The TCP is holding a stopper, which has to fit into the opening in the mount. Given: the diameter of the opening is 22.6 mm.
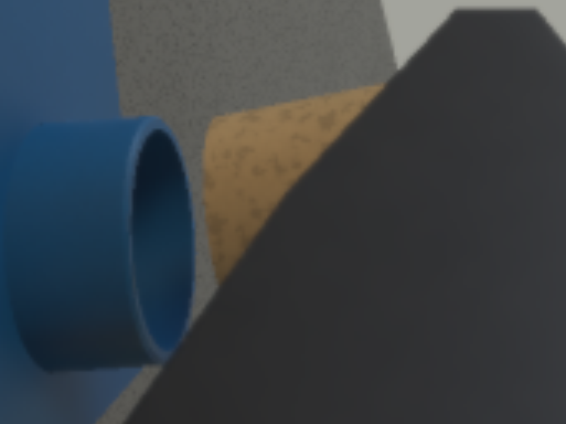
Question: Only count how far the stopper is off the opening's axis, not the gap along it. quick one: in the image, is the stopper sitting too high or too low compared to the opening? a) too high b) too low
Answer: a
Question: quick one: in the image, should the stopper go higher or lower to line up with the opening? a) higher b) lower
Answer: b
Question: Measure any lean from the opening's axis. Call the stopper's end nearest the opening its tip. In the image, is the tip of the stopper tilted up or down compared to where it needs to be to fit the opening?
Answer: down
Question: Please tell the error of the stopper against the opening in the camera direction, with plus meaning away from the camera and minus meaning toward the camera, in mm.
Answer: -7.5 mm
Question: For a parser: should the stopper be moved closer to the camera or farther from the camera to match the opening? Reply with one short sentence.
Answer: It should be moved farther from the camera.
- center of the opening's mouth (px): (165, 238)
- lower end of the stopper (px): (230, 220)
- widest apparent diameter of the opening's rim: 221 px
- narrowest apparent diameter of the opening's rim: 61 px
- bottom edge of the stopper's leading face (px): (242, 324)
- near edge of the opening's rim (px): (131, 241)
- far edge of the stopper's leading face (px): (251, 219)
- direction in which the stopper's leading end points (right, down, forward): [-0.99, 0.13, -0.01]
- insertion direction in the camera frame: [-1.00, 0.07, 0.00]
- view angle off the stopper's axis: 78°
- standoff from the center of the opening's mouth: 8.5 mm
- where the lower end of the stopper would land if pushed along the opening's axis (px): (143, 226)
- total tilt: 3°
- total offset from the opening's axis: 7.6 mm
